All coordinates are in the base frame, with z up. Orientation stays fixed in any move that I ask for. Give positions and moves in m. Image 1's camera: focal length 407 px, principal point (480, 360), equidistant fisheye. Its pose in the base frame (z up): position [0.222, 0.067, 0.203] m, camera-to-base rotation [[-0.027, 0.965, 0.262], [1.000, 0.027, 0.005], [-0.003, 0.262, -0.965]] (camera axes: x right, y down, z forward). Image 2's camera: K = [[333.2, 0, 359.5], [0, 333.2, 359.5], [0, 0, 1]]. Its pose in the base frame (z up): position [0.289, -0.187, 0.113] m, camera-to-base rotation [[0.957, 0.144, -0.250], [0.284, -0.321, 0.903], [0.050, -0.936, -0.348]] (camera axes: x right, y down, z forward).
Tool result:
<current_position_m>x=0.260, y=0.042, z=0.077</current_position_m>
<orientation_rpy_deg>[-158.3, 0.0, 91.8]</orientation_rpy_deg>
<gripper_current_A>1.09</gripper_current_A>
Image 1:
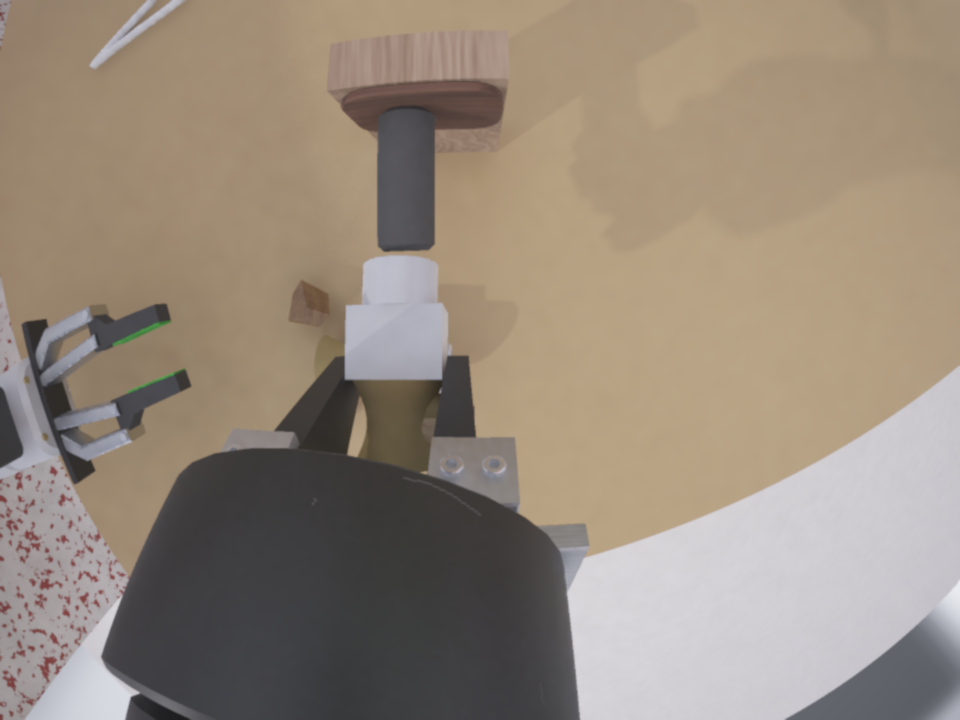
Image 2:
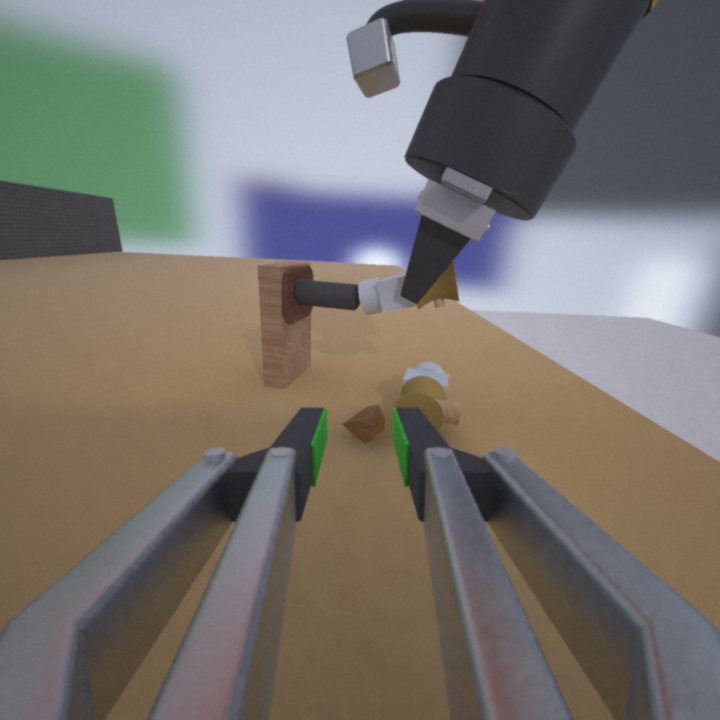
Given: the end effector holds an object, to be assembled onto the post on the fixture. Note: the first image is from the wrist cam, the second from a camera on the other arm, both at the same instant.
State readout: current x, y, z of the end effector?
x=0.260, y=0.042, z=0.077

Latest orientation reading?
[-158.3, 0.0, 91.8]
